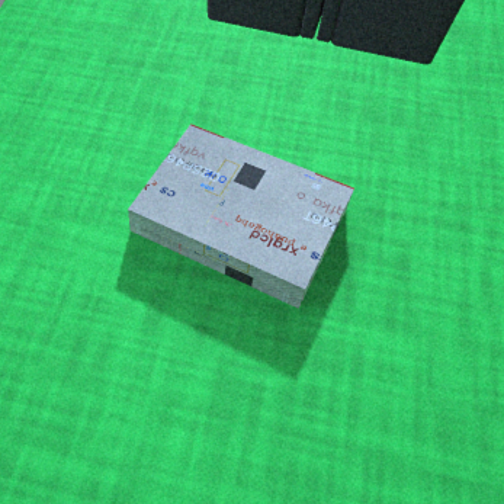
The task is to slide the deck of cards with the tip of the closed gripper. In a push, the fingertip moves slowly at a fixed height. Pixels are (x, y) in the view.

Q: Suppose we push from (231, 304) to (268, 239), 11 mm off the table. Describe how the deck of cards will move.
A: It slides, and turns counterclockwise by about 20° (seen from above).
